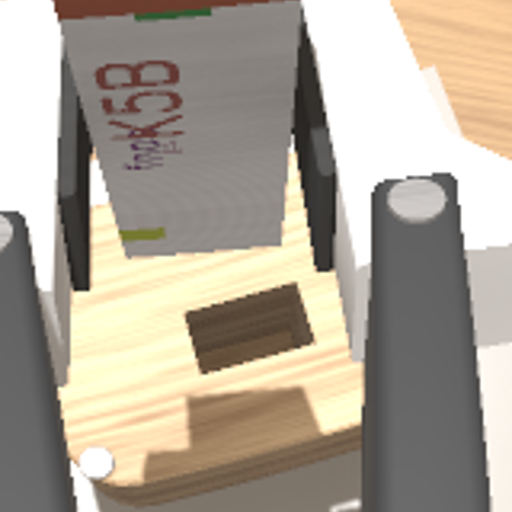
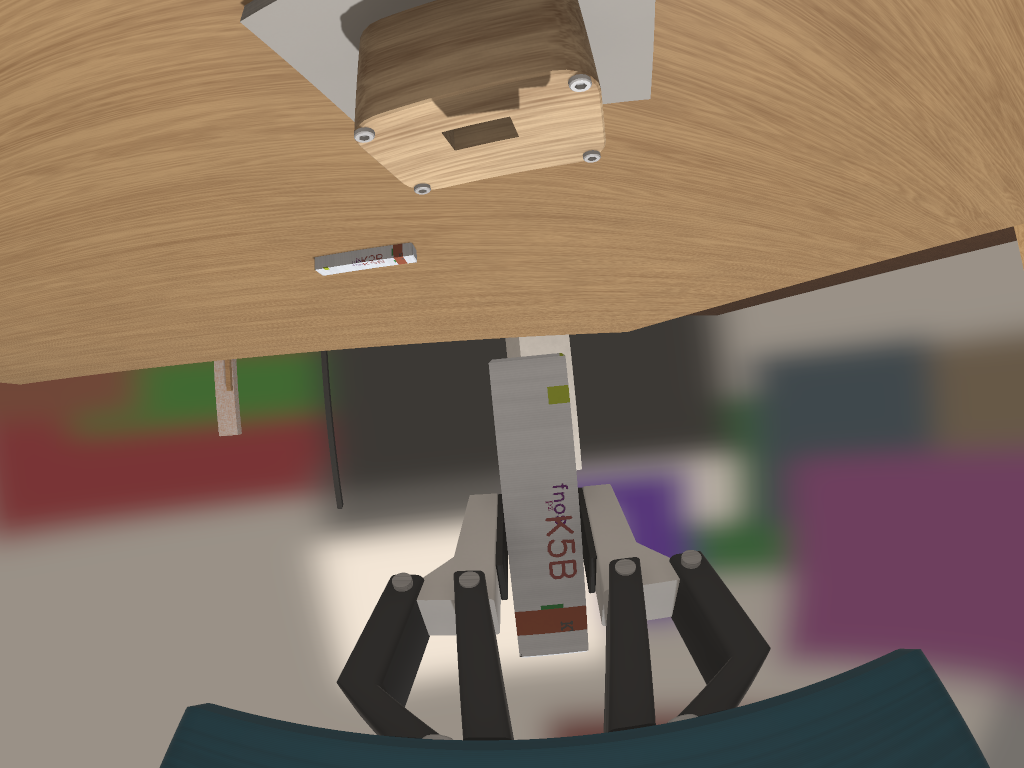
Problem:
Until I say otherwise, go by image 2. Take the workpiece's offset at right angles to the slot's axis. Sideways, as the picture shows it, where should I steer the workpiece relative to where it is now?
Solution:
Further left
